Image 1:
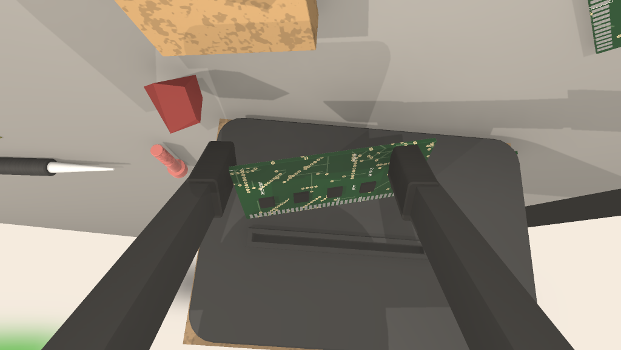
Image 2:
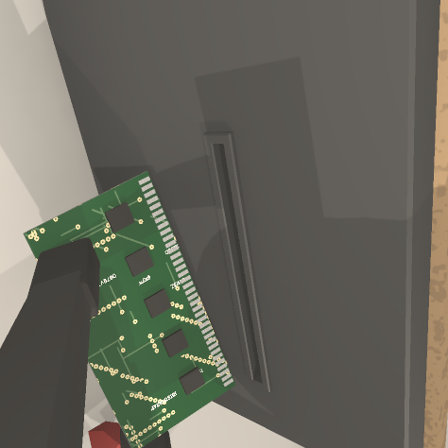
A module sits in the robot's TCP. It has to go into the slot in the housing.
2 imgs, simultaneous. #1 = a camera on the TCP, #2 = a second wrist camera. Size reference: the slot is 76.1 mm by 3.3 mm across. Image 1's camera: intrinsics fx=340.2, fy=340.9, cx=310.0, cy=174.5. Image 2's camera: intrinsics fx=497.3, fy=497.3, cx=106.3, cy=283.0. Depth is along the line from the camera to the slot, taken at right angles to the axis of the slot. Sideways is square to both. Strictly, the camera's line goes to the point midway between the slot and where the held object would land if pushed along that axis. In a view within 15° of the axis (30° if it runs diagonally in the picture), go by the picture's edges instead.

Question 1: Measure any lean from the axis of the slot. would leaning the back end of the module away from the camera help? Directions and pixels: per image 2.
no

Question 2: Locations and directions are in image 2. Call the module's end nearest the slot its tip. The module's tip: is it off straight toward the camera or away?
Toward, by 13.5°.

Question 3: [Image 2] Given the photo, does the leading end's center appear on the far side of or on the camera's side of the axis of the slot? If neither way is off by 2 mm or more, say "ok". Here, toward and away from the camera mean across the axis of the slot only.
Far side

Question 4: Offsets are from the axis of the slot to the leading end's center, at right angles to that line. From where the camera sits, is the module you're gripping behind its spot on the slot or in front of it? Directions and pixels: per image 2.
Behind

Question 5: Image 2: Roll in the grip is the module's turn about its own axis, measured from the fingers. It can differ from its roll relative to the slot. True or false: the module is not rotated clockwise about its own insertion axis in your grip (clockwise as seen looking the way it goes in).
True

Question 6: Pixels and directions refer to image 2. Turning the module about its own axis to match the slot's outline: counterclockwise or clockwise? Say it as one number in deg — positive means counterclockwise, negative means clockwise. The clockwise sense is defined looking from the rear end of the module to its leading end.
-13.3

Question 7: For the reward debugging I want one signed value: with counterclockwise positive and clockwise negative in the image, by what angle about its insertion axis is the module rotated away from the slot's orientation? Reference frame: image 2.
13.3°
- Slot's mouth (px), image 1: (339, 243)
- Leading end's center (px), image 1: (329, 204)
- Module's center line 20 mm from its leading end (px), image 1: (332, 181)
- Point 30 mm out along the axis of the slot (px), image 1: (350, 234)
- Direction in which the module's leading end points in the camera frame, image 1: [0.00, 0.53, 0.85]
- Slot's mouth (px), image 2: (239, 278)
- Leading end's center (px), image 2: (193, 284)
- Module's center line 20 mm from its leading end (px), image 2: (139, 316)
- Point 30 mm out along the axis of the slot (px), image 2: (166, 336)
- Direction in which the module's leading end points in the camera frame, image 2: [0.85, -0.47, 0.24]
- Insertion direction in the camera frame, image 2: [0.74, -0.49, 0.47]
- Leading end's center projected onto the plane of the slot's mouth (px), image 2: (197, 281)
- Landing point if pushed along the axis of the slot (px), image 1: (329, 205)

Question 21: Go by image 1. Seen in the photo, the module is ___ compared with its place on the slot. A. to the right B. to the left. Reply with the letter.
B

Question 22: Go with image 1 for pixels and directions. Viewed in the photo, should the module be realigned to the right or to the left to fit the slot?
Right
